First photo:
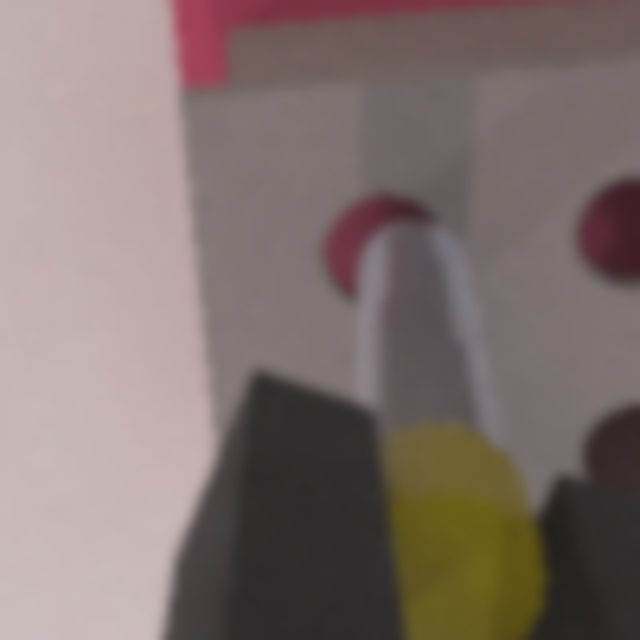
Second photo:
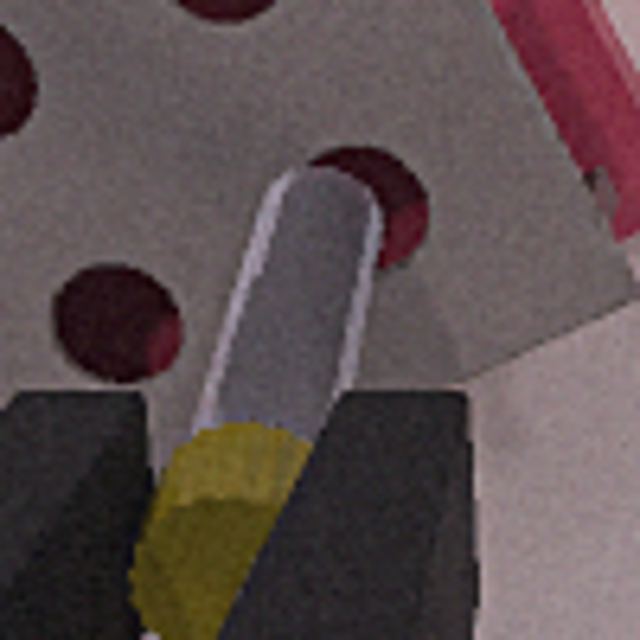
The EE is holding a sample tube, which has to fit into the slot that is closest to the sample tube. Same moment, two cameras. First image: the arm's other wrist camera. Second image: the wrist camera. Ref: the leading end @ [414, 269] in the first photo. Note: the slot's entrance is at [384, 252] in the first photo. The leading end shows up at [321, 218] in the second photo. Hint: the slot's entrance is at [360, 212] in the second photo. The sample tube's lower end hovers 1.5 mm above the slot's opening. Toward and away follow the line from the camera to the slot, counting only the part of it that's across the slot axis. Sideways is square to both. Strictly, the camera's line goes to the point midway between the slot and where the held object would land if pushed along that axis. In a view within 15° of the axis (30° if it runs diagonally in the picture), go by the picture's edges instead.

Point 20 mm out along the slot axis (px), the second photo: [308, 300]
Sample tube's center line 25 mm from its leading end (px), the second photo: [286, 356]
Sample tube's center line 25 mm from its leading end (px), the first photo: [423, 377]
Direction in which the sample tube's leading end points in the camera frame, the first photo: [0.06, -0.32, 0.95]
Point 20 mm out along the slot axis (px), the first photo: [403, 357]
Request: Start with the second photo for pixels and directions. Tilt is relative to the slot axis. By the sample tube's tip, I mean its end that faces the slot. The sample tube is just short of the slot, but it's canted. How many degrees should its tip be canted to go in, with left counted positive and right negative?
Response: -6.2°
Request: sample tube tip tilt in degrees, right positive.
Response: -6.2
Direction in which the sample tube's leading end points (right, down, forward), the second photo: [-0.09, -0.40, 0.91]
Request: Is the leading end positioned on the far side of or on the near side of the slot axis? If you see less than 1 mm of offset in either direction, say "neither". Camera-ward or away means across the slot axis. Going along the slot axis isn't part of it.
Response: Far side
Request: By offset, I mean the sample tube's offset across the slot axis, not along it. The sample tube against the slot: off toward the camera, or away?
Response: away
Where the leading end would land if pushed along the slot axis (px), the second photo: [325, 212]
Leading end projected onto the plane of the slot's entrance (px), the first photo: [412, 262]
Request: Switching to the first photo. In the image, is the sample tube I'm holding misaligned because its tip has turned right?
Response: Yes
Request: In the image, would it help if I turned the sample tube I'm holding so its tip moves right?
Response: No
